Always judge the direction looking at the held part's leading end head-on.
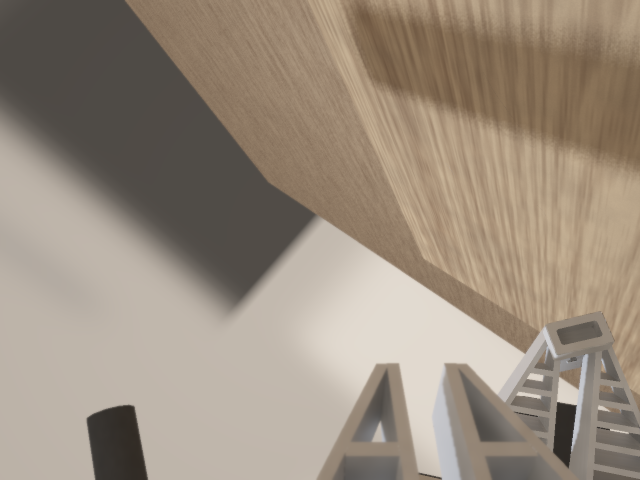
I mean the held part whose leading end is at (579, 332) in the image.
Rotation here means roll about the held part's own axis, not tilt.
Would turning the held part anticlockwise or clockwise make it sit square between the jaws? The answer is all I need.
Clockwise
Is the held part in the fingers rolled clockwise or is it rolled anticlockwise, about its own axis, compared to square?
Anticlockwise
